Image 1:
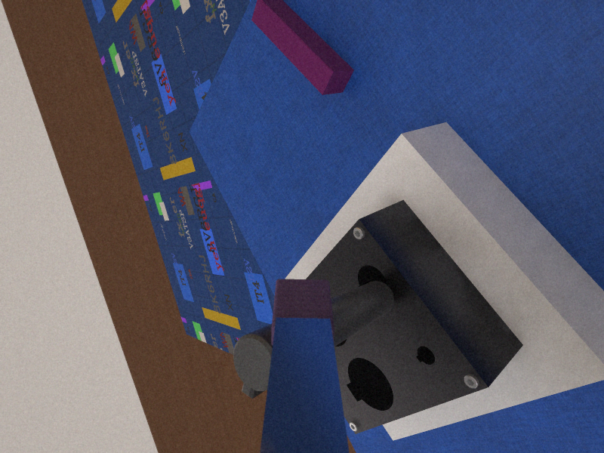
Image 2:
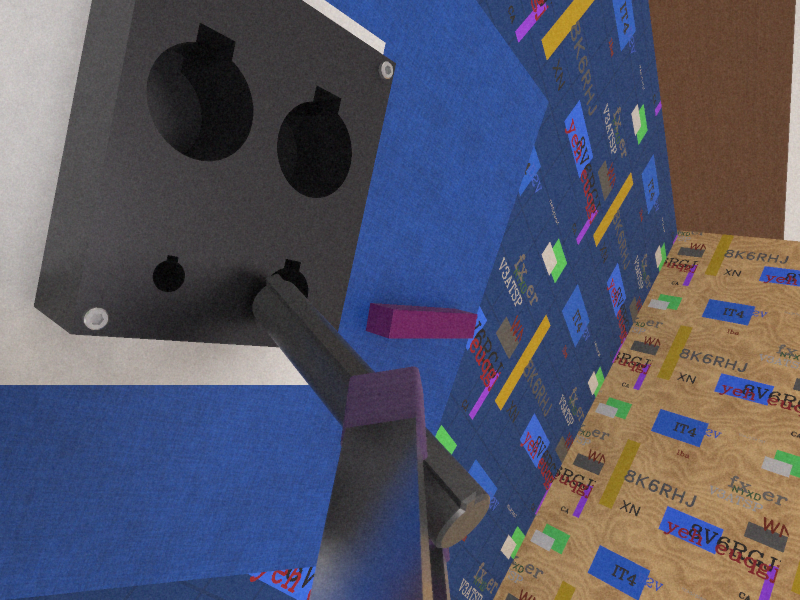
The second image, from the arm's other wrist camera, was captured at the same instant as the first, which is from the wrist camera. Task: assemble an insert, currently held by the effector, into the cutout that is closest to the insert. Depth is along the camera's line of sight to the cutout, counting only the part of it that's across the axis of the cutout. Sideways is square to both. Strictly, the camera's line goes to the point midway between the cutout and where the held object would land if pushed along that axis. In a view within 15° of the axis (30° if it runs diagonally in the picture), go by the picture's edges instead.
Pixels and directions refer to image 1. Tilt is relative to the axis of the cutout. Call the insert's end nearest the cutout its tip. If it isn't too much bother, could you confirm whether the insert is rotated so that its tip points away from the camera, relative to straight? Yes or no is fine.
Yes

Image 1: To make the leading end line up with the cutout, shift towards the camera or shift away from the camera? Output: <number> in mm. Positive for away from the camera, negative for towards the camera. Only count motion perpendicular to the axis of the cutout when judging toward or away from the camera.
3.1

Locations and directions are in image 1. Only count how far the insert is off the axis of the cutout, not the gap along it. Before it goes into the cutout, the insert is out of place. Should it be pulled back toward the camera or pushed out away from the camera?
Pushed out

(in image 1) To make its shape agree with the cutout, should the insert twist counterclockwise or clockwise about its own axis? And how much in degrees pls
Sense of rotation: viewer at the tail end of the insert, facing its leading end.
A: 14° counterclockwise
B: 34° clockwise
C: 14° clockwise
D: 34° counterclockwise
B

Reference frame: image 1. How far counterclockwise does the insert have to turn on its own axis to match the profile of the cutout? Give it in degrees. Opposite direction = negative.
-34

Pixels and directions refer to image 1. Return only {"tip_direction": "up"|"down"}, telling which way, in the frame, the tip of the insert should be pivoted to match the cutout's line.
{"tip_direction": "up"}

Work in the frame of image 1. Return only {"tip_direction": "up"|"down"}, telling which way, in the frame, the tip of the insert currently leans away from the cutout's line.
{"tip_direction": "down"}
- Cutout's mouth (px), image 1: [372, 282]
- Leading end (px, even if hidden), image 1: [378, 297]
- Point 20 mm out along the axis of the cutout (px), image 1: [348, 297]
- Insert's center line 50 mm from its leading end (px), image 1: [334, 320]
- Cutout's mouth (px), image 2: [286, 294]
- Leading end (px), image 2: [274, 300]
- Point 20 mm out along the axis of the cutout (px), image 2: [318, 304]
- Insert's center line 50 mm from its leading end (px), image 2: [347, 385]
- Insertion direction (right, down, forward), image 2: [-0.72, -0.19, 0.67]
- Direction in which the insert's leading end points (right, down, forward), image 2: [-0.60, -0.54, 0.59]
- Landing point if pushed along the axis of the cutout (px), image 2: [266, 297]
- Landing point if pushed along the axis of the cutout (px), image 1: [384, 293]

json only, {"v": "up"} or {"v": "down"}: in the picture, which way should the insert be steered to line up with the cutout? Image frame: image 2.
{"v": "up"}

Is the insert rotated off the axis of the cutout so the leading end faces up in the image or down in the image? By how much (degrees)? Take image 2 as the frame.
Up, 21°
